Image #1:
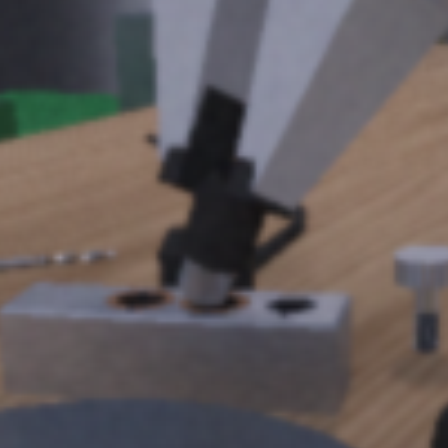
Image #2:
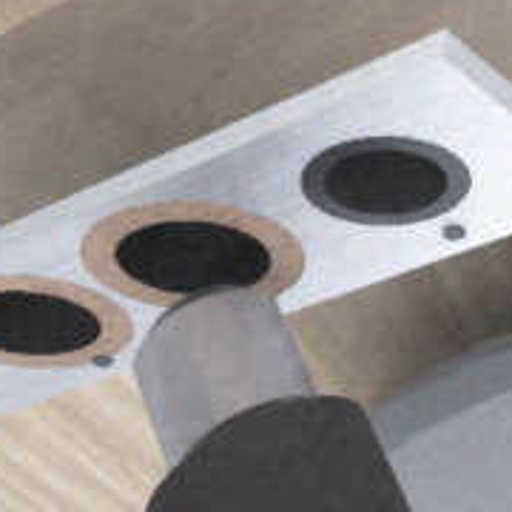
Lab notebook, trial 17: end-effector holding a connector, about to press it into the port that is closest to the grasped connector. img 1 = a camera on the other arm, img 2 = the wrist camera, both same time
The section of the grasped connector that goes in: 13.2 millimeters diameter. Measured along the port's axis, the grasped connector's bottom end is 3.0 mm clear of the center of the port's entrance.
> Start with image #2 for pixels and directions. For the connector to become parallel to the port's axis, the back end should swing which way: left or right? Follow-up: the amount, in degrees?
24° left
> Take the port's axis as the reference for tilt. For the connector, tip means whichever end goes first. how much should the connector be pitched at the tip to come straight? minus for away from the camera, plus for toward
+7°
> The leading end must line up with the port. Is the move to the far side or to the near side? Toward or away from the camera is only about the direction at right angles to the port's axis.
Near side
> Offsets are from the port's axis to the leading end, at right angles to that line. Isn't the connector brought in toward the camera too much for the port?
No
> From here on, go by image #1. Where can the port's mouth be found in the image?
(215, 302)
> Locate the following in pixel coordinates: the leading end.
(200, 295)
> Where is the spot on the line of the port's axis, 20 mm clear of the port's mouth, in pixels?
(212, 228)
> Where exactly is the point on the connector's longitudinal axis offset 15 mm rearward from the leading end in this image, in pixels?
(216, 249)
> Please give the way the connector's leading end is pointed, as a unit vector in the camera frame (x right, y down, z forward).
[-0.21, 0.84, 0.50]
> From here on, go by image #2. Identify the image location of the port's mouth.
(193, 258)
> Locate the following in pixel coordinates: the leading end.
(199, 319)
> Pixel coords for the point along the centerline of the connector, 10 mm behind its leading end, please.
(241, 424)
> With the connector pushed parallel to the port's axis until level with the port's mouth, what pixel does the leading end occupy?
(202, 286)
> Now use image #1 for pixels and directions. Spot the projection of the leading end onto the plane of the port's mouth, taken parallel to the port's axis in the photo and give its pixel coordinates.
(200, 306)
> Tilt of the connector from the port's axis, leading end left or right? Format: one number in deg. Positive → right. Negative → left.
-18
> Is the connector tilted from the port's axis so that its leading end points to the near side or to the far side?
Far side
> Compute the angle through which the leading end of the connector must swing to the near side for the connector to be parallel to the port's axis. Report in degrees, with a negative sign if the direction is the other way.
19
